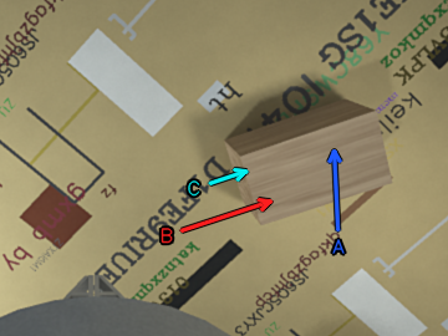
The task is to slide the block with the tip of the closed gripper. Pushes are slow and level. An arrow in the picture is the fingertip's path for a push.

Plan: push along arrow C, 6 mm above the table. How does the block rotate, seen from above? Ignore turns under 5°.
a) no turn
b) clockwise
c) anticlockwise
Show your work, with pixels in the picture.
The push goes from (210, 183) to (245, 171).
In the picture, it goes mostly right.
The center of mass is at (304, 160). Projected to the push's height, it's at (297, 155).
The push's line passes through the center of mass.
Pushing right, through the center of mass, slides it with almost no turn.
Answer: a
